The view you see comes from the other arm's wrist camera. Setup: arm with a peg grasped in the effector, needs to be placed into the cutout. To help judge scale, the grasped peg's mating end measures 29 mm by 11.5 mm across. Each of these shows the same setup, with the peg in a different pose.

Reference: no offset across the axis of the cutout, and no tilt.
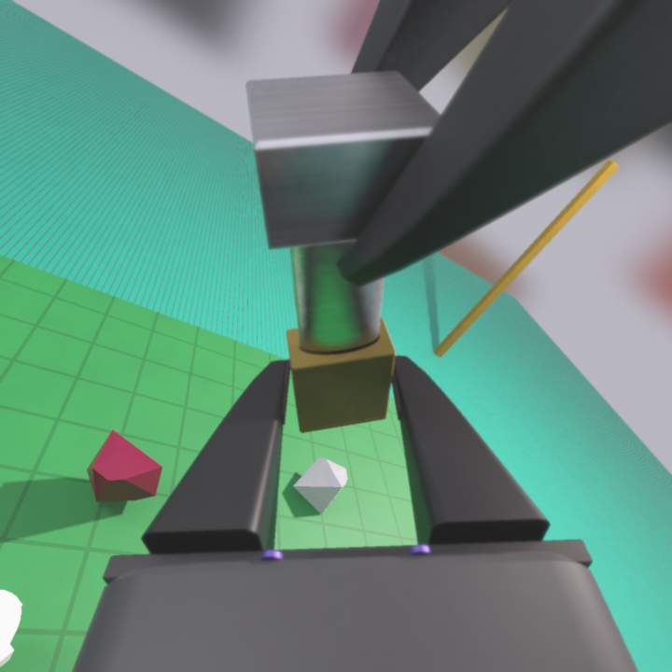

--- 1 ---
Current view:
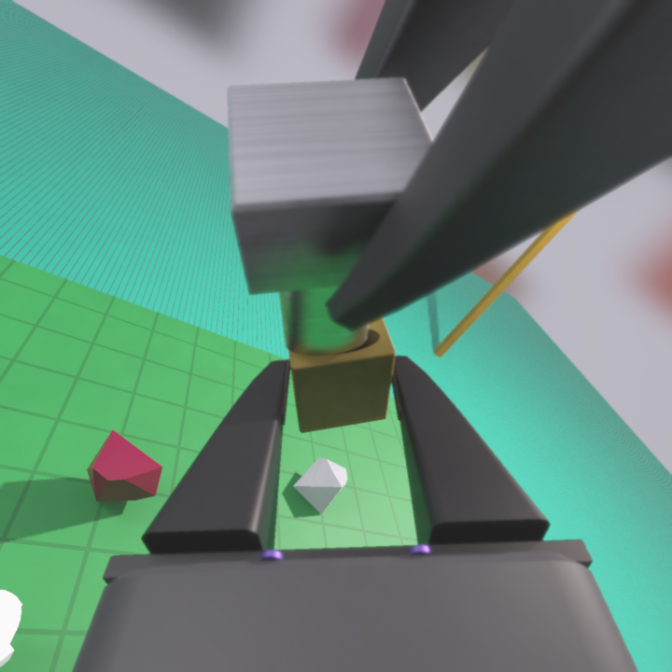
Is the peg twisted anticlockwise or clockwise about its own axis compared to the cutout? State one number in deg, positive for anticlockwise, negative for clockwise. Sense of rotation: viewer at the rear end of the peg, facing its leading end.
-2
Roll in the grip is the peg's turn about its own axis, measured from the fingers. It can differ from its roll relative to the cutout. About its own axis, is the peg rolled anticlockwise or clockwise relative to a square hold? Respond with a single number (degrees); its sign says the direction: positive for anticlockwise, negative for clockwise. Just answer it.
0
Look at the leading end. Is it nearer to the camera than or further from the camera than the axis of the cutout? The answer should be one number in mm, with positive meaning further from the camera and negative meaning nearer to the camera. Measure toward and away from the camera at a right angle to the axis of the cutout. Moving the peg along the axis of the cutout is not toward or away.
-2.0

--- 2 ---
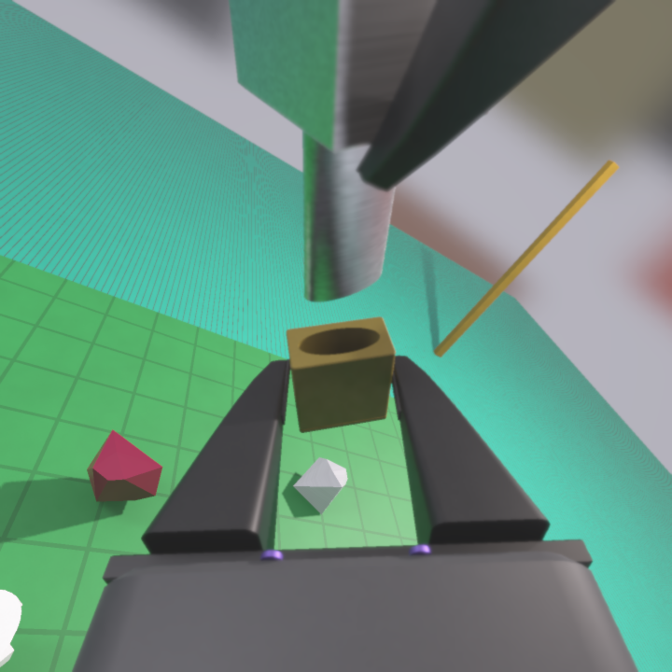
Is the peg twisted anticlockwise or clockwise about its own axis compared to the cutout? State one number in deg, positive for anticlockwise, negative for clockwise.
+23
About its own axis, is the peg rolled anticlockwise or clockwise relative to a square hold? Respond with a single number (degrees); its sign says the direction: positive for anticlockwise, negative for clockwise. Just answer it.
+23
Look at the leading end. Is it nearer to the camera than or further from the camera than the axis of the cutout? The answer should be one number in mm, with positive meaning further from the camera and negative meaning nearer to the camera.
+1.6

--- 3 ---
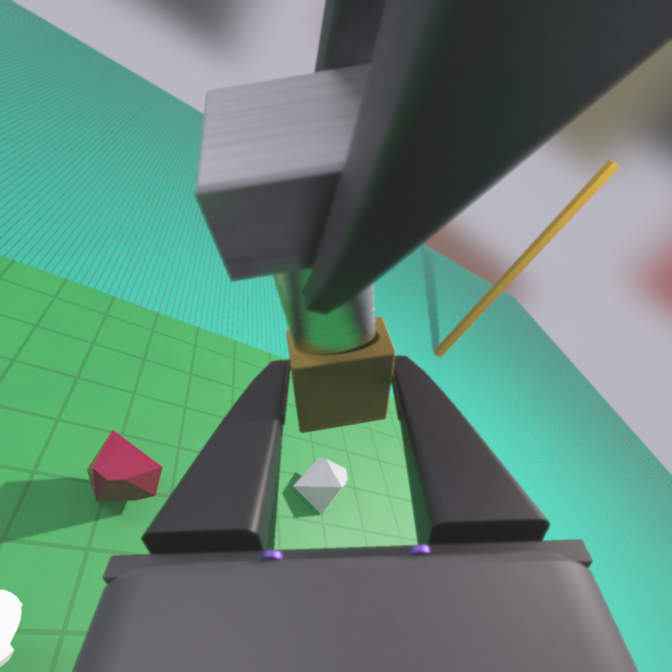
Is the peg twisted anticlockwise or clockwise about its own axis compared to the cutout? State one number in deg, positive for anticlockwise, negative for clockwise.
-4
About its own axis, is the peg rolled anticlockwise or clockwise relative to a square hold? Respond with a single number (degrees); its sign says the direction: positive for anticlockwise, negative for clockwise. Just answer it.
+1
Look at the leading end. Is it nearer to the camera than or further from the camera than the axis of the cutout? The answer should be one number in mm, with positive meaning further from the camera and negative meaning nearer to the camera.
-1.8

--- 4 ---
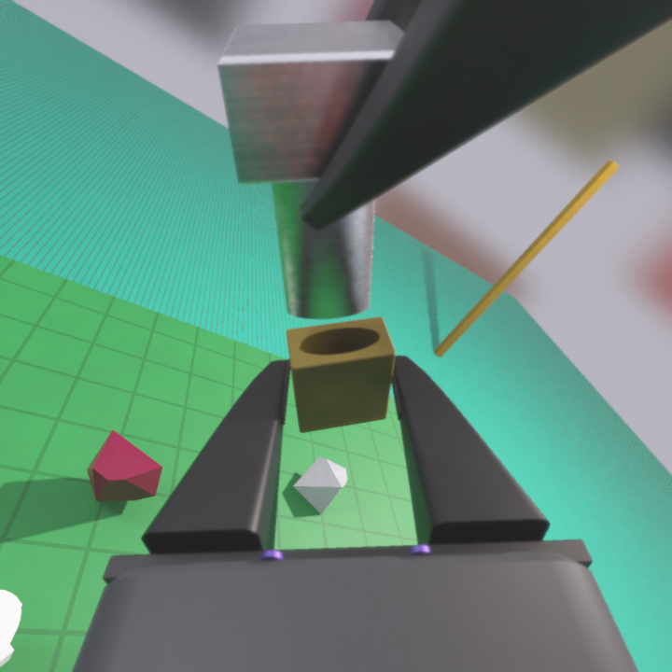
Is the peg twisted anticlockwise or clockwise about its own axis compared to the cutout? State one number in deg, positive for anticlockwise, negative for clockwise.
-5
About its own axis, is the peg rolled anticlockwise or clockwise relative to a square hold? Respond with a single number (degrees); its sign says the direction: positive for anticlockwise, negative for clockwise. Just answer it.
+6
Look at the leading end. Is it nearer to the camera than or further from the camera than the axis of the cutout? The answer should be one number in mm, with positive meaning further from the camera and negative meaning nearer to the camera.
+4.4

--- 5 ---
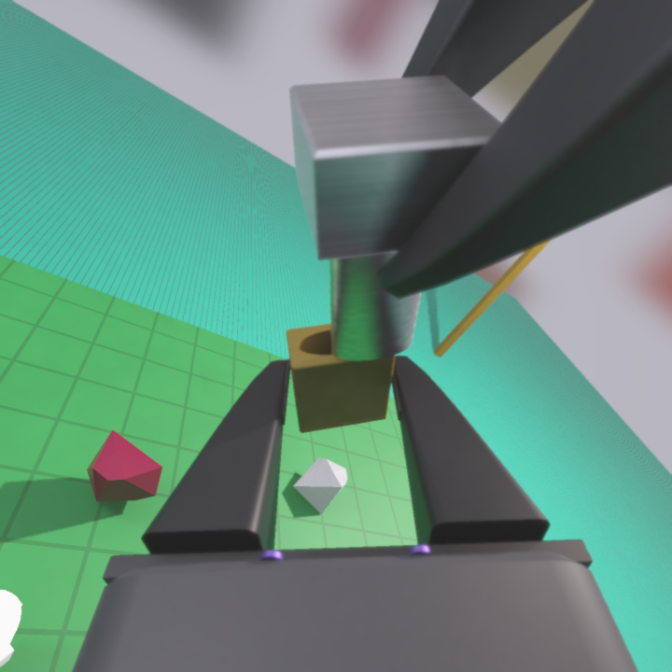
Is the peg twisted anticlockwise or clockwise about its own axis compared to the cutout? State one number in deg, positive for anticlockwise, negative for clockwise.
0
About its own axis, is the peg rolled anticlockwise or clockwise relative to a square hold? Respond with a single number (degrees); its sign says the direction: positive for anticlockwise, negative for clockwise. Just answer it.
+5
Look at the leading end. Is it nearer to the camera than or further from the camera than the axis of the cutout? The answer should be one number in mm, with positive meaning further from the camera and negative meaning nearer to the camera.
-3.6

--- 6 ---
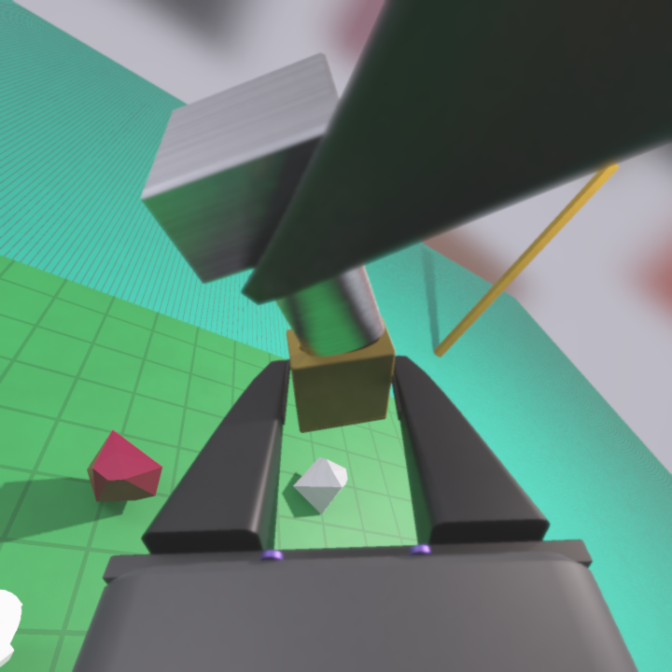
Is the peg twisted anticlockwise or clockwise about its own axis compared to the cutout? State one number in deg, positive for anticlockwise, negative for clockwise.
-5
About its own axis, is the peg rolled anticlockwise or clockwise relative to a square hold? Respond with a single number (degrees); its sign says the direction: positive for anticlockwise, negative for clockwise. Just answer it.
+18
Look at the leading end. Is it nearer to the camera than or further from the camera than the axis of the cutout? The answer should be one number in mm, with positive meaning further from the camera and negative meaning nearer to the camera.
-4.1

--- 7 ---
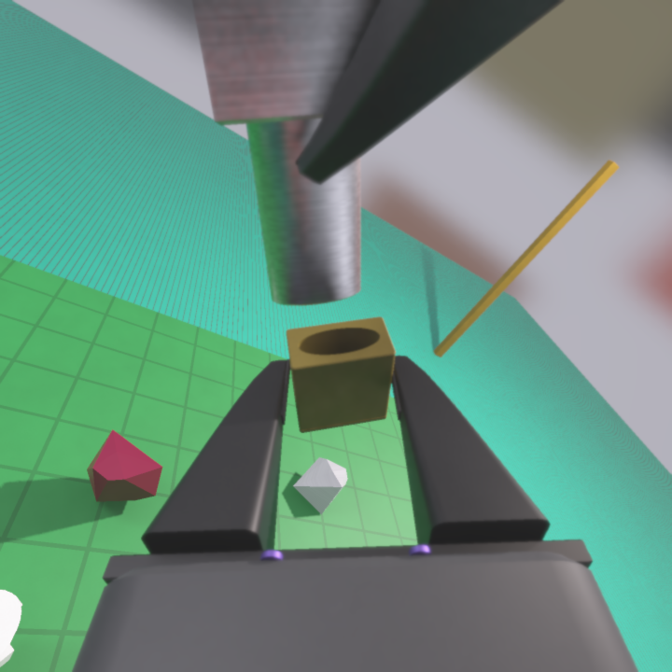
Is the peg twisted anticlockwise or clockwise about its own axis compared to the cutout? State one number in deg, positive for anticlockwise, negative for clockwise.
0
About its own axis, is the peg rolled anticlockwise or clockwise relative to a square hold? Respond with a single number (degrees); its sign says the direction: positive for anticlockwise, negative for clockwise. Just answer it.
0
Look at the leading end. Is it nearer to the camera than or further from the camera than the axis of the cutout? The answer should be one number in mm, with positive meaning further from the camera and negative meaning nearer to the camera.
-0.7
